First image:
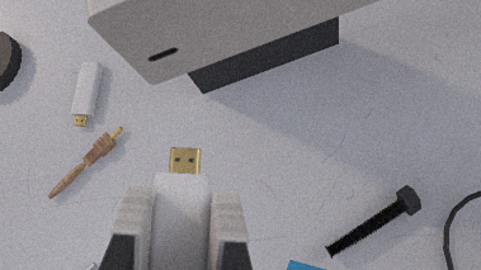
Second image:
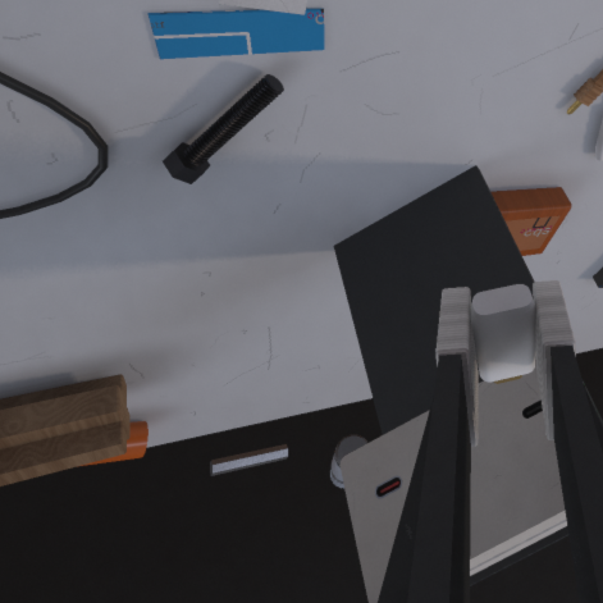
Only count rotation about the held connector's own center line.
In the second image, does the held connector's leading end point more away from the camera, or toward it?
away

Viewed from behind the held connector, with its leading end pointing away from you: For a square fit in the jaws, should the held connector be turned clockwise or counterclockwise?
clockwise

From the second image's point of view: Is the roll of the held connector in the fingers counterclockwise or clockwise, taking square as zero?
counterclockwise

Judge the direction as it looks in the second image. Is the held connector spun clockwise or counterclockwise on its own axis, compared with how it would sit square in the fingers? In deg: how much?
8.8 deg counterclockwise
